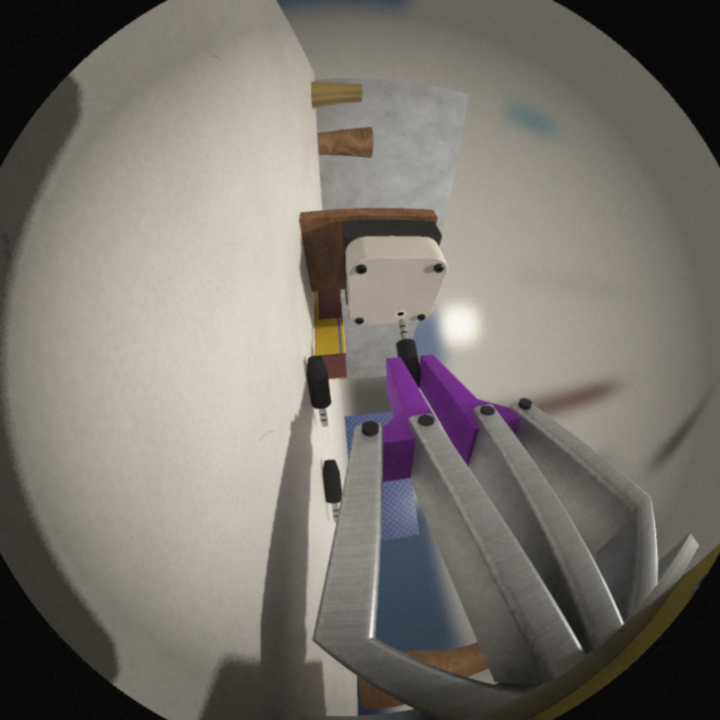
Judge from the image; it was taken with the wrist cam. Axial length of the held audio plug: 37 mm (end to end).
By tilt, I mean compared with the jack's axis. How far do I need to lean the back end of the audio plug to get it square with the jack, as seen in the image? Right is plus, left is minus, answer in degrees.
2.3°
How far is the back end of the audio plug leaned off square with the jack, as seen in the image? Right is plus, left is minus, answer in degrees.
-2.3°
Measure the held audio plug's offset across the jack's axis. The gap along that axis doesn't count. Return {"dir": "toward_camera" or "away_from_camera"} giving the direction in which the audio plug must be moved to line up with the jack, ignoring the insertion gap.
{"dir": "away_from_camera"}
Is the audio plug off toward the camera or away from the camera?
toward the camera
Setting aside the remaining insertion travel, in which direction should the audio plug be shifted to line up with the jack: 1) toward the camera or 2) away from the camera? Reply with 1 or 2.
2
